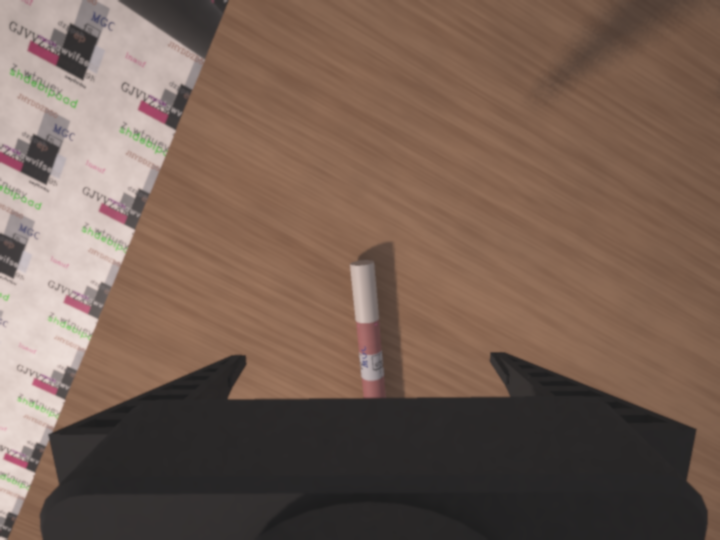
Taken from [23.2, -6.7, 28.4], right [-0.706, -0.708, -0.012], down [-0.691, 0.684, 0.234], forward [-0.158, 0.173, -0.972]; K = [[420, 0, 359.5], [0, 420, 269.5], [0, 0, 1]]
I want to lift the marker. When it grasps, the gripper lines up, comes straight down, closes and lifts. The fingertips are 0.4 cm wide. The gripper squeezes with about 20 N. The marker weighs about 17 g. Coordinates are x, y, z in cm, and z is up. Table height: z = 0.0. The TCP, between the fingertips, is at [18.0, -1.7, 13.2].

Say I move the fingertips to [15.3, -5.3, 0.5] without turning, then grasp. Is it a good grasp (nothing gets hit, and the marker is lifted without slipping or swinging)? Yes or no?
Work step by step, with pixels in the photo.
Open fingertips: [361, 268] and [501, 266]
Their height above the table: 0.5 cm
Way in: a finger hits the marker at [360, 270].
Answer: No
